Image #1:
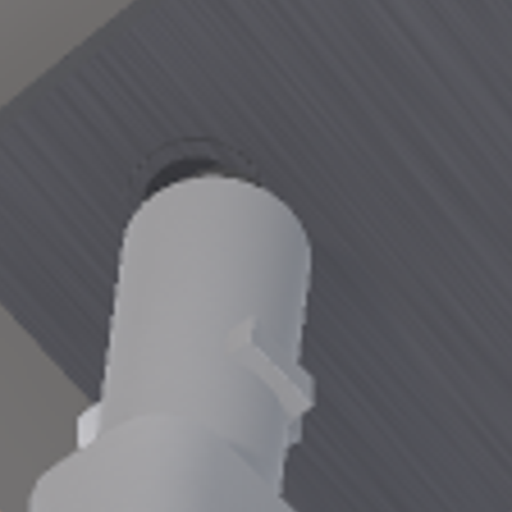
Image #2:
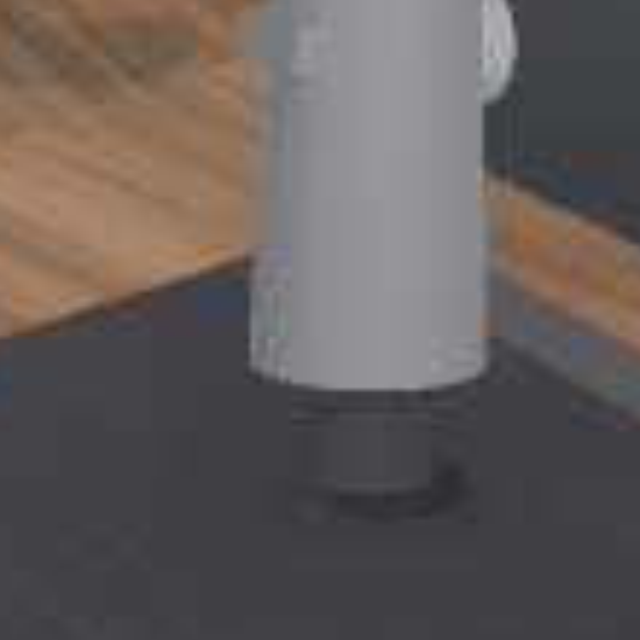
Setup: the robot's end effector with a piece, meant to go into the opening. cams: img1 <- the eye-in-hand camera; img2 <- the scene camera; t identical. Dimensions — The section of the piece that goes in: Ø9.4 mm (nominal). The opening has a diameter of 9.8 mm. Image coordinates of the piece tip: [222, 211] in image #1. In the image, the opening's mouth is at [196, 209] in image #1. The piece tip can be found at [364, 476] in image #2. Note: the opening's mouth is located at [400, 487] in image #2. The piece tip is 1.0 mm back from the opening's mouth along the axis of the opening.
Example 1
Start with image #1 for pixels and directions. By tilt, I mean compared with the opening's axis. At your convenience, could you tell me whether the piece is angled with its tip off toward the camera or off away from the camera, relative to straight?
Toward
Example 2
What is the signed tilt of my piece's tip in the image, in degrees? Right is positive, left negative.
5°
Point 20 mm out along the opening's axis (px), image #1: [195, 290]
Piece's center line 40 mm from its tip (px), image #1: [185, 487]
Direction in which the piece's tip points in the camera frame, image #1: [0.06, -0.50, 0.87]
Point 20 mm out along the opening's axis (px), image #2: [378, 223]
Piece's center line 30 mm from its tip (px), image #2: [375, 50]
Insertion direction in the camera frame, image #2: [0.04, 0.93, 0.38]
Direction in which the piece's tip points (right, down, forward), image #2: [-0.04, 0.98, 0.19]
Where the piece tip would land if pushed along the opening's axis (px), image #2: [365, 489]
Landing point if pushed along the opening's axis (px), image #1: [222, 207]
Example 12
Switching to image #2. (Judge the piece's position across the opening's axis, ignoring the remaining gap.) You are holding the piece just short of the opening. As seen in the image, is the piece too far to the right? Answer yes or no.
No
